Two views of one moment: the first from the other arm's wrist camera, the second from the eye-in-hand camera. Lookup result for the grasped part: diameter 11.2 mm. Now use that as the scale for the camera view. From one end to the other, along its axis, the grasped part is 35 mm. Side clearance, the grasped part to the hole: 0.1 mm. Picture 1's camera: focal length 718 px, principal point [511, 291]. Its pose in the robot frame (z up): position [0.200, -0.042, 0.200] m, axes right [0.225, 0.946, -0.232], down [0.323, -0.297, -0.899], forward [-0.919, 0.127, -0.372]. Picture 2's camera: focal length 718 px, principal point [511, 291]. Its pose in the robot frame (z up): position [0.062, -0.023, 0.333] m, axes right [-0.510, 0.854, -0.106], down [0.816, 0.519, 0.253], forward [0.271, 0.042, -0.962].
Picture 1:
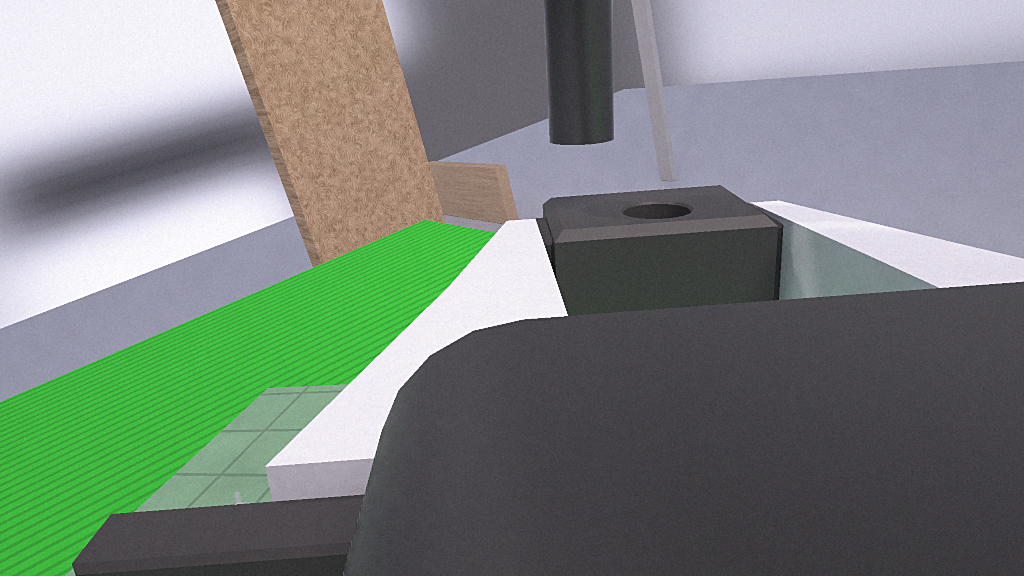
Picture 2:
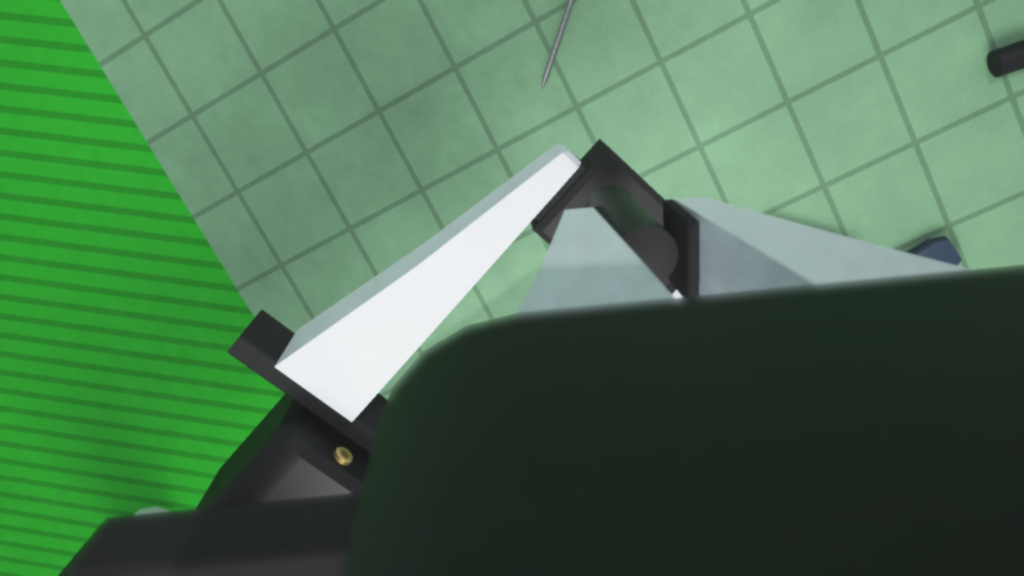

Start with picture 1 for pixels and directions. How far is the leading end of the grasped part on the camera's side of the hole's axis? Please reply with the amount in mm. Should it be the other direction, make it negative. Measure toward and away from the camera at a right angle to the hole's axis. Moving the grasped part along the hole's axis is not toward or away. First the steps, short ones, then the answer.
Picture 1: tip at [581, 140], hole at [656, 209]
Picture 2: tip at [610, 210], hole at [616, 250]
Let g be the gap along the axis, d the offset away from picture 1's camera, and s the offset to the right in picture 1
s ≈ -12.6 mm
In picture 1 it looks 12.3 mm out along the axis: 0.97 g + 0.25 d + 0.01 s = 12.3
In picture 2 it looks 3.5 mm across the axis (right is positive): 1.0 d + 0.1 s = 3.5
Solving: g = 11.6 mm, d = 4.8 mm
So: -4.8
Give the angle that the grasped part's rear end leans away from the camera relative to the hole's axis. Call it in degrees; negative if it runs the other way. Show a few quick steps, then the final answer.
If it were straight, the grasped part would be seen about 81° from end-on
It's seen about 82° from end-on
Its rear end leans 82 - 81 = 1° away from the camera, so its tip points toward the camera
So: 1
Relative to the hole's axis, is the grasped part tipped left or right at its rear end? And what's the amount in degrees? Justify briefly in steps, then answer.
Tip at [581, 140]
20 mm back along its center line: [578, 17]
If it were straight, that would be at [577, 17]
The difference has a component of 0.5 px right
At about 6.1 px/mm, that's 0.5 / 6.1 = 0.1 mm
Its rear end leans asin(0.1 / 20) = 0° that way
So: 0 degrees
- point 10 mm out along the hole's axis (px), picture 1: [656, 151]
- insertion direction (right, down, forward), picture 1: [0.07, 0.94, 0.35]
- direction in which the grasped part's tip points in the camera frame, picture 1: [0.06, 0.94, 0.34]
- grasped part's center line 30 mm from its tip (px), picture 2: [639, 248]
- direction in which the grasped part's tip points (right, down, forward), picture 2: [-0.05, -0.34, 0.94]
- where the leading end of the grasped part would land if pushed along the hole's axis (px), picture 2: [601, 198]
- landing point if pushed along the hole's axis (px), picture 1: [583, 205]
